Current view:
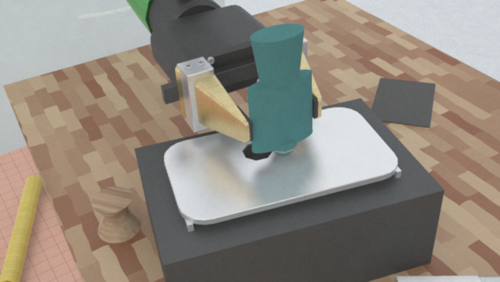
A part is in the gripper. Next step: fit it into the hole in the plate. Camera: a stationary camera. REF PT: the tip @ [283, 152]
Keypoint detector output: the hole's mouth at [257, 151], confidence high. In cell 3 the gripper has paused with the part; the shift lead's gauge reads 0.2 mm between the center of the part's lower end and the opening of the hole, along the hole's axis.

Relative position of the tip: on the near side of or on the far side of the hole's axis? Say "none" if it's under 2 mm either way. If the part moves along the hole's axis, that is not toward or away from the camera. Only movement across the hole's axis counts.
Near side
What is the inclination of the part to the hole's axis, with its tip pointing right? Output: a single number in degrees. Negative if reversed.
1
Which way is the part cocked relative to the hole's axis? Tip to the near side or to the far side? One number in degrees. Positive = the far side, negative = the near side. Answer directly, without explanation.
-1
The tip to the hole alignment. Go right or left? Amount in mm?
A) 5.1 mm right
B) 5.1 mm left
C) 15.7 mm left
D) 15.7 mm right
C
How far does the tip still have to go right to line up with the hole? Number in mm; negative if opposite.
-15.7
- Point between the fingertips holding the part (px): [284, 120]
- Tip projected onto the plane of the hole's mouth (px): [283, 153]
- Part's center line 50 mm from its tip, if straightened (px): [281, 80]
